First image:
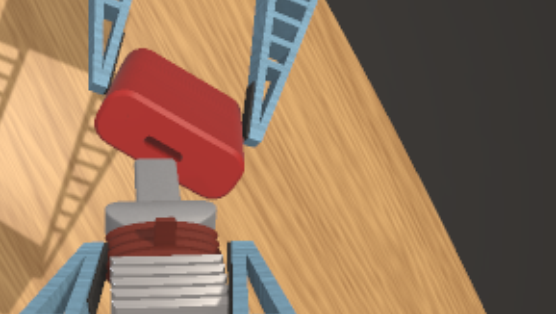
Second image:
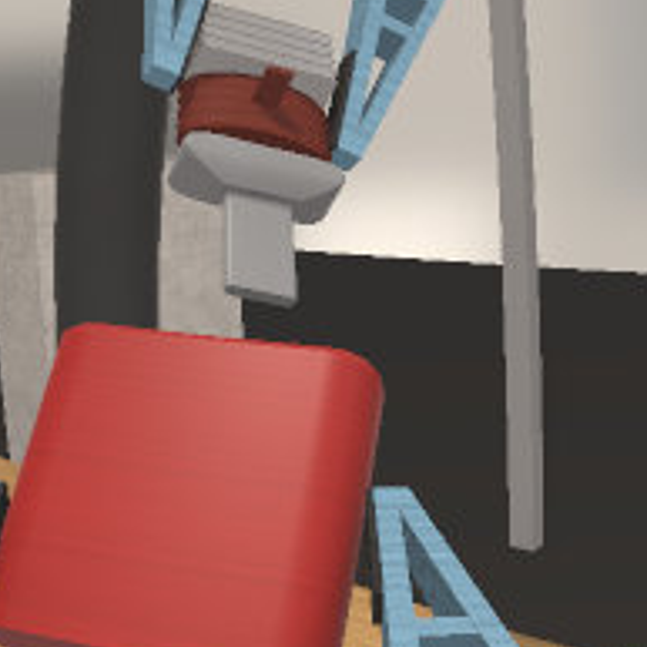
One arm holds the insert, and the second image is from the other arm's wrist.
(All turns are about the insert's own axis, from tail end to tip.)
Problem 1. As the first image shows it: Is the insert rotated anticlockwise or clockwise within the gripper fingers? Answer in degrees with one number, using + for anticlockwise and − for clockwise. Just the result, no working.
-7
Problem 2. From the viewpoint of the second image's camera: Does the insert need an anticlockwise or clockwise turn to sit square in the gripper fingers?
clockwise
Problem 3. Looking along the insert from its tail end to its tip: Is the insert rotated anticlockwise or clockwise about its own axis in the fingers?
clockwise
